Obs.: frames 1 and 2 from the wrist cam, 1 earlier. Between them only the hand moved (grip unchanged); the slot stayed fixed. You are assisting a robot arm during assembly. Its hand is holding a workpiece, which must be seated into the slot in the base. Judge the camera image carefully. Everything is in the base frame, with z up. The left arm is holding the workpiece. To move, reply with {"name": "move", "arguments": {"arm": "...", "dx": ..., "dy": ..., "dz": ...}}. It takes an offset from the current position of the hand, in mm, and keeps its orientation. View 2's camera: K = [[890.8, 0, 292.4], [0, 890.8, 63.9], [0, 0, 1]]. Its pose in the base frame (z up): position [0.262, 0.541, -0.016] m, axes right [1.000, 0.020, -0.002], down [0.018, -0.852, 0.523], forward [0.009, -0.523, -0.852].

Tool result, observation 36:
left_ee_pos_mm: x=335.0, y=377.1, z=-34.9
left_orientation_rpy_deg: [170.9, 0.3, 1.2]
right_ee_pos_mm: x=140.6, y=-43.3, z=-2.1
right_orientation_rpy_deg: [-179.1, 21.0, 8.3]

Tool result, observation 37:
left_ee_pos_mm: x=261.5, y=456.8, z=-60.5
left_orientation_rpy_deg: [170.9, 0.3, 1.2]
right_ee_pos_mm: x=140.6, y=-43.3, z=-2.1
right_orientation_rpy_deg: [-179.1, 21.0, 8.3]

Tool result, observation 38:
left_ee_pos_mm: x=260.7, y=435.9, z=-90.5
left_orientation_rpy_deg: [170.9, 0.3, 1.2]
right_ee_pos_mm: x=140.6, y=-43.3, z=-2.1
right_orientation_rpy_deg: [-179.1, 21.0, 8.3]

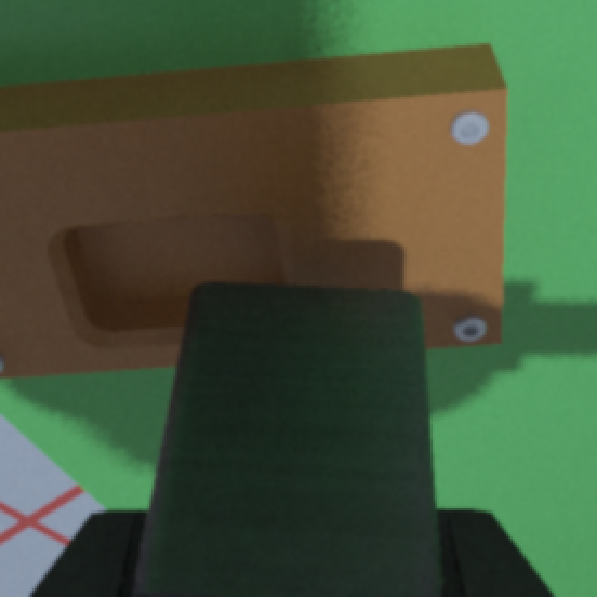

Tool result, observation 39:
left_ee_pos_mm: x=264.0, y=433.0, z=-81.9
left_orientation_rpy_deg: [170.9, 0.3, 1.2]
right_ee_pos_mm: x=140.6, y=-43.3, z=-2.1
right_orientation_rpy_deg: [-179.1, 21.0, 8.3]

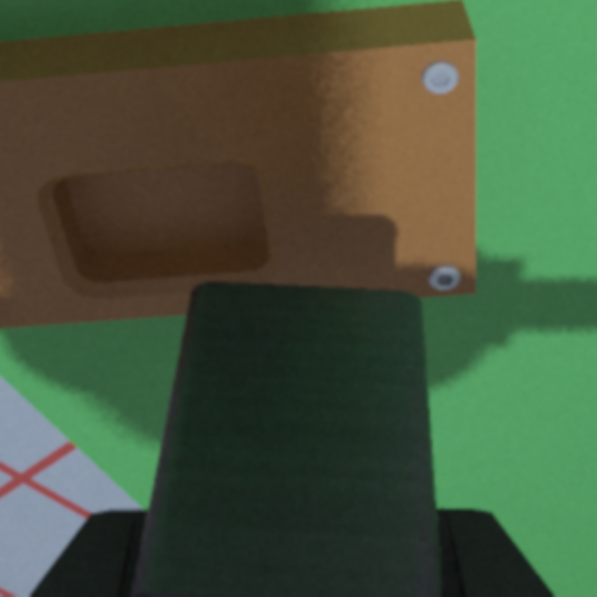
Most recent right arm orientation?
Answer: [-179.1, 21.0, 8.3]
